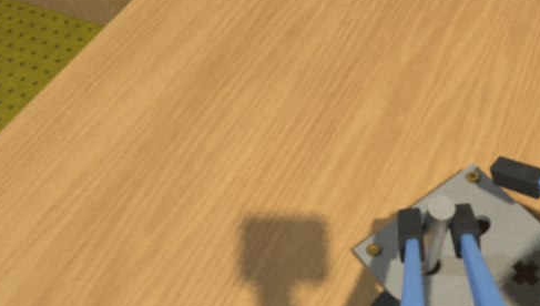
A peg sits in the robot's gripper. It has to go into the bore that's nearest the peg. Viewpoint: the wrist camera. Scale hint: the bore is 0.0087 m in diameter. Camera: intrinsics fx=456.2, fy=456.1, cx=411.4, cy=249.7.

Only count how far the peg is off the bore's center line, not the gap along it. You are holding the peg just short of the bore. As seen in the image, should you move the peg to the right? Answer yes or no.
Yes

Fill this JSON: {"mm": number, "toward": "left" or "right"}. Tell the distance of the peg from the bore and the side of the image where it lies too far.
{"mm": 1, "toward": "left"}

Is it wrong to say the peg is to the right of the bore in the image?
Yes

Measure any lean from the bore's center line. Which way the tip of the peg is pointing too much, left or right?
It points too much to the left.
